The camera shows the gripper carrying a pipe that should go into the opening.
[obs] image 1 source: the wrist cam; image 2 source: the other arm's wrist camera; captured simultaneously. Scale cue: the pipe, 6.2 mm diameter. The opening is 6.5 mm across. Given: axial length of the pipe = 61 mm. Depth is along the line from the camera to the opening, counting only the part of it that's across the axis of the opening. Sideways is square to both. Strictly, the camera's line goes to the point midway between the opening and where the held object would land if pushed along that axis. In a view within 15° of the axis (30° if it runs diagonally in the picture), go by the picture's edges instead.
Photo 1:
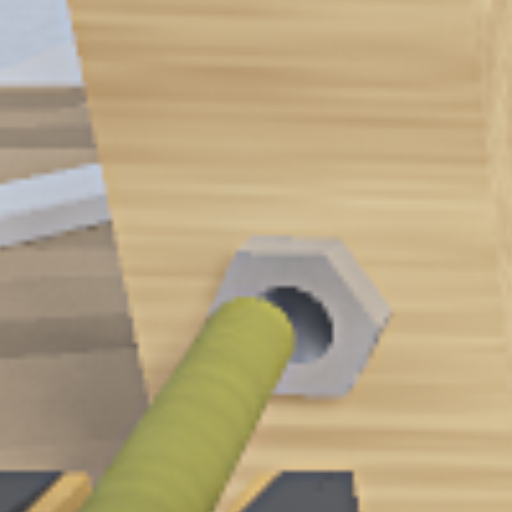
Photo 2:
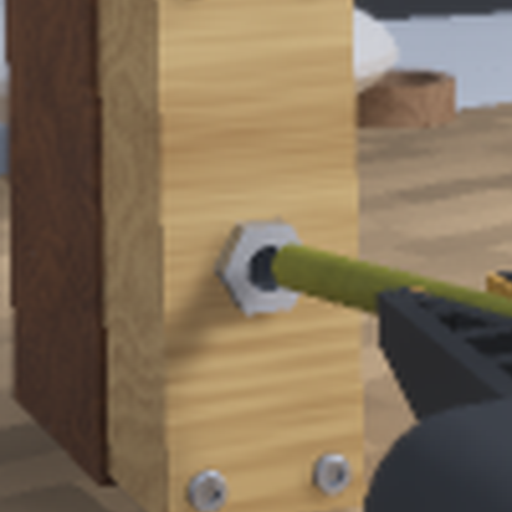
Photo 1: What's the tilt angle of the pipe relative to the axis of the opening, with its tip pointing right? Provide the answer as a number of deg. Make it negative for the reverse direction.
-10
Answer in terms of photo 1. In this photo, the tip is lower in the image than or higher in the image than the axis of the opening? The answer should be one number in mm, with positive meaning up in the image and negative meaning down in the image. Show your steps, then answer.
Tip at (251, 337), opening at (291, 325)
Gap along the axis ≈ 8.3 mm
Pushed straight in, it lands at (287, 299)
Its miss has a component of 26.8 px up in the image
Scale that way ≈ 12.23 px/mm
Offset = 26.8 / 12.23 = 2.2 mm
Answer: 2.2
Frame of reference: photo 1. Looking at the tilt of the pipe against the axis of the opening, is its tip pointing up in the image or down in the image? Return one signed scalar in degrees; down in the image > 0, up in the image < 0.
3
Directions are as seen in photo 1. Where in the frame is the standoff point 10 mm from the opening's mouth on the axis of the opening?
(248, 373)
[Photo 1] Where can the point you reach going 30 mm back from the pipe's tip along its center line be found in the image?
(158, 495)
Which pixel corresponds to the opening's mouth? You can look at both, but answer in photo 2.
(269, 269)
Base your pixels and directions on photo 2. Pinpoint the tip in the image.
(291, 266)
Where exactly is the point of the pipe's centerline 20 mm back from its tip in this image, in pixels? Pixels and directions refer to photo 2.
(374, 289)
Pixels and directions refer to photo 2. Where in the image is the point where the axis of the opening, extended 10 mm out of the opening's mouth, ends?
(297, 285)
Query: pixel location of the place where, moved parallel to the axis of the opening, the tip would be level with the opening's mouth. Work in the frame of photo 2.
(268, 253)
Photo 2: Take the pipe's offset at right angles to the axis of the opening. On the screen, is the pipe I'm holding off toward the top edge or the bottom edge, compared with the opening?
top
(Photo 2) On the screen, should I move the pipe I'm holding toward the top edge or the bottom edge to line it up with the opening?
bottom
